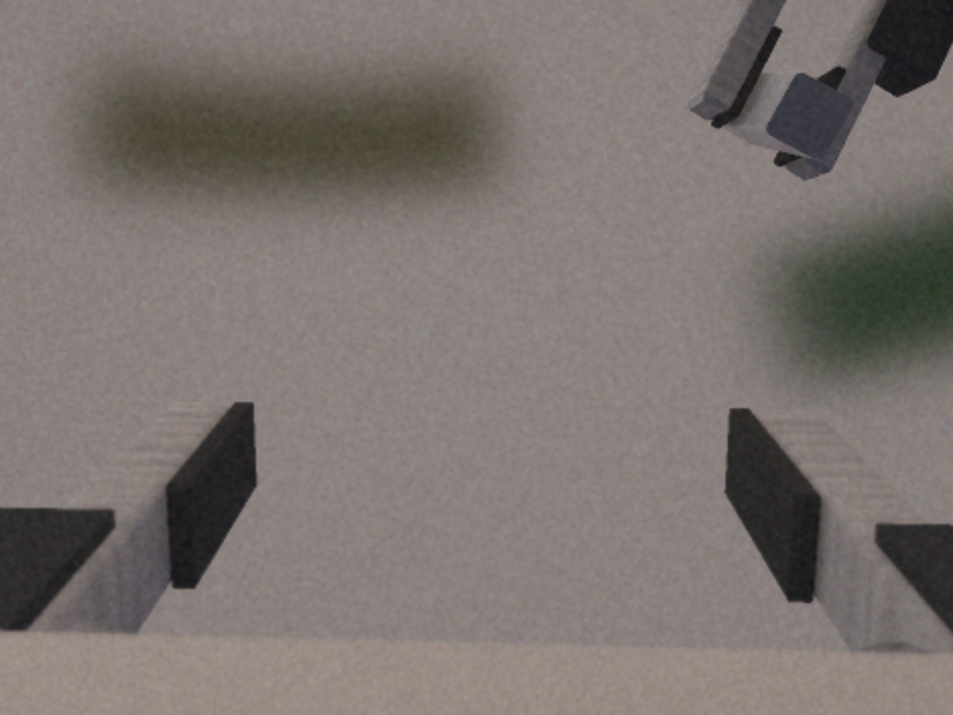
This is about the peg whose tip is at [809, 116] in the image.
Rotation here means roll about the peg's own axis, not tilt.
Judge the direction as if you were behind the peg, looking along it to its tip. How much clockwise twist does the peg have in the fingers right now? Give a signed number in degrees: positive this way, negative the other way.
4
